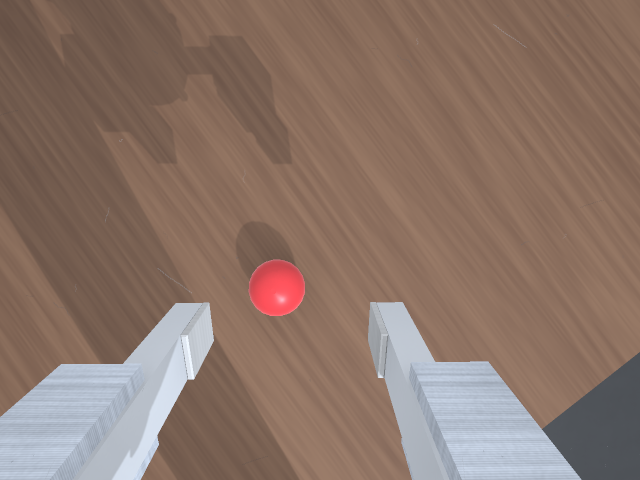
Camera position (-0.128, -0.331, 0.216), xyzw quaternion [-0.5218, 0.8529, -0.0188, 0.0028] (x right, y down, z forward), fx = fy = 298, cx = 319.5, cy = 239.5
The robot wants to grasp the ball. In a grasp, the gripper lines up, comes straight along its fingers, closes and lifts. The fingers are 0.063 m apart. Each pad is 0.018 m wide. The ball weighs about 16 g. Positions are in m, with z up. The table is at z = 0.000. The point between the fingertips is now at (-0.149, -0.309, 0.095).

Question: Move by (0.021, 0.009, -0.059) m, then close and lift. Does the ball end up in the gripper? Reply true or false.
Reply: false
